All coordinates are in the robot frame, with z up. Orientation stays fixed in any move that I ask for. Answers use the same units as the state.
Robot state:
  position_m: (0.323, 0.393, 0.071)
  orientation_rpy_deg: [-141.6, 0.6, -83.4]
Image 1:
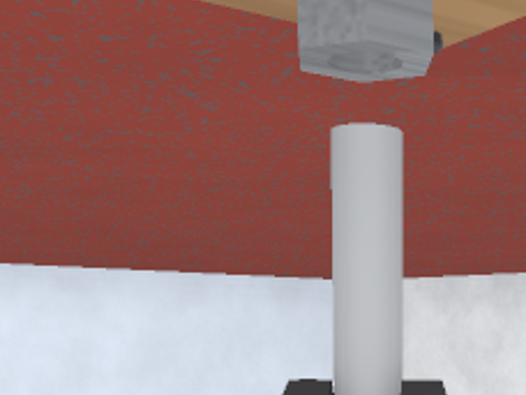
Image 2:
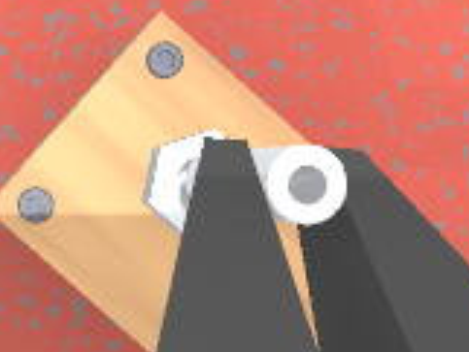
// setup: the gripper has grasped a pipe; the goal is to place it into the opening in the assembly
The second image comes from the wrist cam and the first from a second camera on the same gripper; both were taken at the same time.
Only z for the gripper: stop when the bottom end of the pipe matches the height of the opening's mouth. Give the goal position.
(0.323, 0.393, 0.064)
